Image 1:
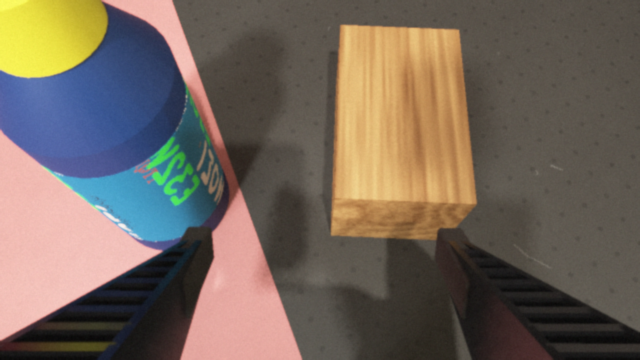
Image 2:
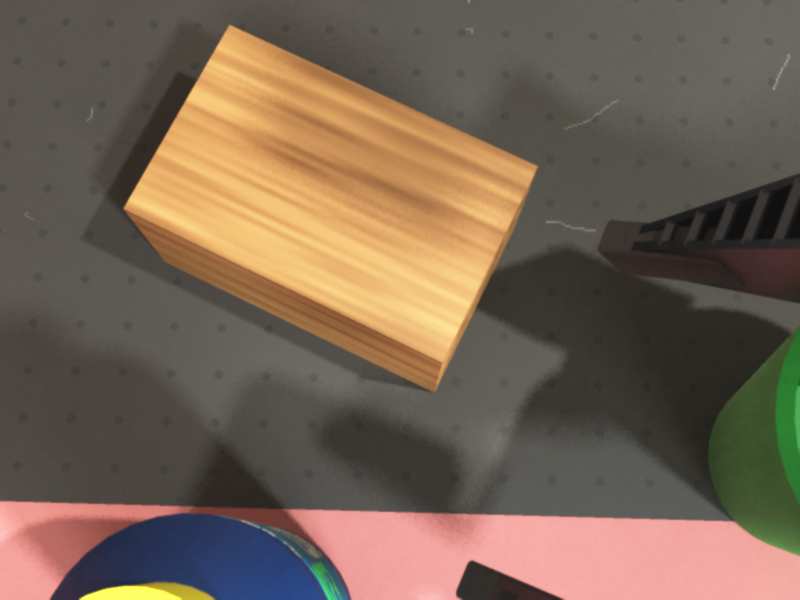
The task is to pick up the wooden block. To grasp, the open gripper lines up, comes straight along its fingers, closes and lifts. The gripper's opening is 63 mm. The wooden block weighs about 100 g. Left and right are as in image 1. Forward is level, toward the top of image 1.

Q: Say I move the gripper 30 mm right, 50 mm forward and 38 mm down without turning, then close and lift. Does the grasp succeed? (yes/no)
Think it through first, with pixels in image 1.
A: Open fingertips: (318, 149) and (474, 150)
Their height above the table: 29 mm
Way in: clear.
The fingers overlap it by 26 mm from their tips.
Width at the pads: 49 mm
Once gripped, the pads press on it head-on.
Weight: about 100 g
Center of mass: (393, 134)
The pads can hold that.
Answer: yes

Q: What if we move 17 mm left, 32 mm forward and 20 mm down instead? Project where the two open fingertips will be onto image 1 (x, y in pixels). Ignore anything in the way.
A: (183, 170) and (363, 171)

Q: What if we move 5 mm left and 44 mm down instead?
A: (222, 276) and (392, 276)
